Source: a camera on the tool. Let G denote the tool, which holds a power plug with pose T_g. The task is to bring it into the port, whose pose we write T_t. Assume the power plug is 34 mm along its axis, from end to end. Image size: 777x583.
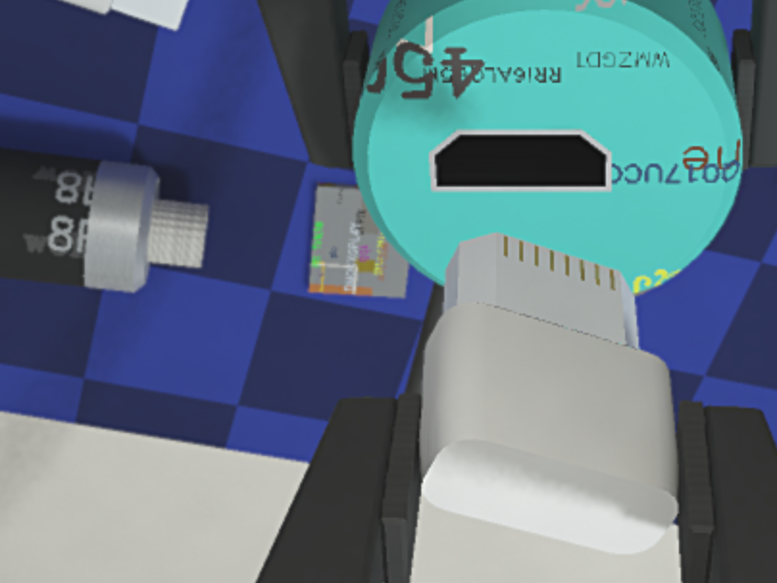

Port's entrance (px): (520, 160)
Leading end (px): (545, 273)
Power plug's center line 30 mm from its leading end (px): (550, 467)
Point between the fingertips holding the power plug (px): (550, 429)
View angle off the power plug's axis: 42°
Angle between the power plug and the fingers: 5°
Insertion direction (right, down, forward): [0.01, -0.58, 0.82]
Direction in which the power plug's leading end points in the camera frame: [-0.02, -0.64, 0.77]
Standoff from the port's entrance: 28.5 mm
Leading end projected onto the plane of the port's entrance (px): (550, 143)
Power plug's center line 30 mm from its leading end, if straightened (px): (540, 452)
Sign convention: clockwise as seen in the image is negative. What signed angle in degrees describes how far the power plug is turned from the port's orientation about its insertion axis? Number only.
-24
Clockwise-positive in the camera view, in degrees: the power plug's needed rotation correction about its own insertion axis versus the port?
-24°
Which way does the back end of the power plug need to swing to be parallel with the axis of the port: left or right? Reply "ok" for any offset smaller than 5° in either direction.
ok
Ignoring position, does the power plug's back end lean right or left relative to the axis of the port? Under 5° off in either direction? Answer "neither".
neither
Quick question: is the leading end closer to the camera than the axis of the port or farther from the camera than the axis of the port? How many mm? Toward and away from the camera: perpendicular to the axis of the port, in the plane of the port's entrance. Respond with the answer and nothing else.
Closer, 3.0 mm
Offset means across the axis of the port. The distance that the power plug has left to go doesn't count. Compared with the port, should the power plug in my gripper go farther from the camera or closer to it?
It should go farther from the camera.
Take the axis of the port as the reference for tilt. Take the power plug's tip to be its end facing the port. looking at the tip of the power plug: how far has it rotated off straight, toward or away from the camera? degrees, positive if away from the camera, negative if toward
-4°
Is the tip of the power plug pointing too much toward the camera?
Yes
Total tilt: 5°
